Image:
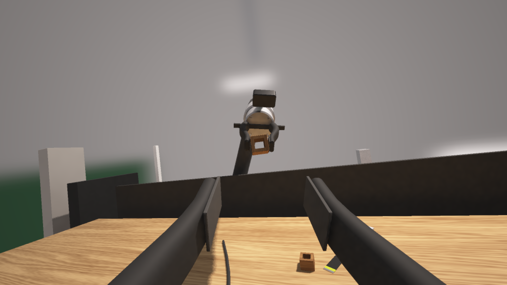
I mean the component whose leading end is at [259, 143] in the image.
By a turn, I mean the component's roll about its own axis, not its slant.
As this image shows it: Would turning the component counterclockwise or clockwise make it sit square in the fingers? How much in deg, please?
Clockwise, 11 degrees
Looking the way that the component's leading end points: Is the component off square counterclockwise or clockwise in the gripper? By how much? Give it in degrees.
Clockwise, 11 degrees
